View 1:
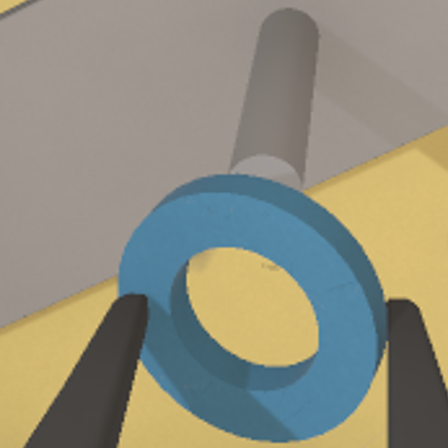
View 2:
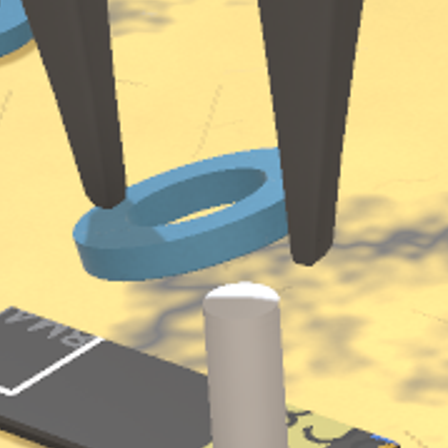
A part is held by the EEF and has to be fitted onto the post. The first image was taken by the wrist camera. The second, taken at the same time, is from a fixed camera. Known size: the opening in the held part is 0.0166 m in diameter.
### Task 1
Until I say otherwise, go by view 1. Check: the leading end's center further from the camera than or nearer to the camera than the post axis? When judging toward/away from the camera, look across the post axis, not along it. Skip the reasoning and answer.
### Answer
Further
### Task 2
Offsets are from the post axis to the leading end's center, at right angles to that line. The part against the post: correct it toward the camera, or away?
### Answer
toward the camera
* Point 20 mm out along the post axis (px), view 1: (246, 297)
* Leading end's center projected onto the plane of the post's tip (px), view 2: (213, 322)
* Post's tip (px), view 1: (264, 189)
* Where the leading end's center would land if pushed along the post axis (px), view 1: (267, 233)
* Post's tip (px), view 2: (240, 301)
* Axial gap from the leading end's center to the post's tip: 12 mm
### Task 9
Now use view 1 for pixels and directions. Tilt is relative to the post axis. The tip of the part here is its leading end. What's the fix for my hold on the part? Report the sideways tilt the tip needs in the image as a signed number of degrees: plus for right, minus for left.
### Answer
-17°
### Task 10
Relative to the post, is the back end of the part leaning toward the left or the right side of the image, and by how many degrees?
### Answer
Toward the left side, 17 degrees
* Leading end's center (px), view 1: (257, 297)
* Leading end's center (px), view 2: (206, 230)
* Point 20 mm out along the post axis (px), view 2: (230, 147)
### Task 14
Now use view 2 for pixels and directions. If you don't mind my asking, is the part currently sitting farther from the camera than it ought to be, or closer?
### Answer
closer
